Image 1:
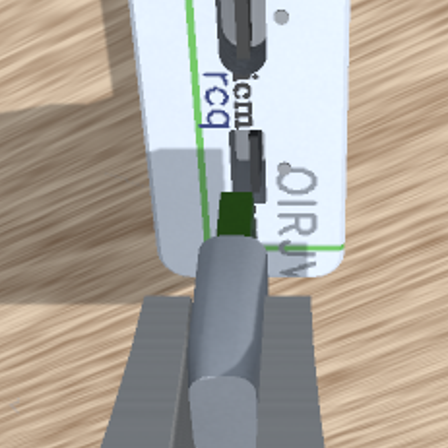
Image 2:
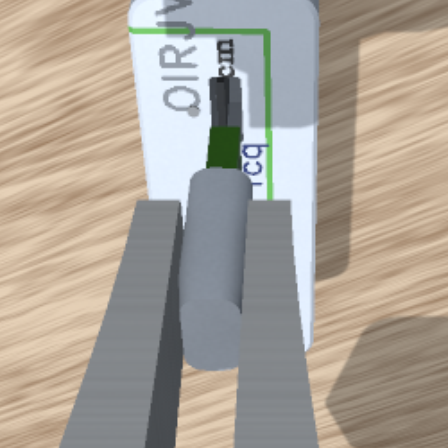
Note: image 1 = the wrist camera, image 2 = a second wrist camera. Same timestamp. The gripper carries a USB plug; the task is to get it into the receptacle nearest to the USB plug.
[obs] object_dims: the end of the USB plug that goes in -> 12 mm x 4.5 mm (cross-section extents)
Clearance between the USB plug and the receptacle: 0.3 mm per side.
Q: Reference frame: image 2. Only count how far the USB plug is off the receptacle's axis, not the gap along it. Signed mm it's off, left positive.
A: -0.6 mm

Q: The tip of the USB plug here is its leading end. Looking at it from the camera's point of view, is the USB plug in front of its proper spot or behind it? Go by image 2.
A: front

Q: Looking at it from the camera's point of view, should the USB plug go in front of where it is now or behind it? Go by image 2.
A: behind

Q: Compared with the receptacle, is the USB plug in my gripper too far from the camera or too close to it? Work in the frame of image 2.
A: It's too close to the camera.
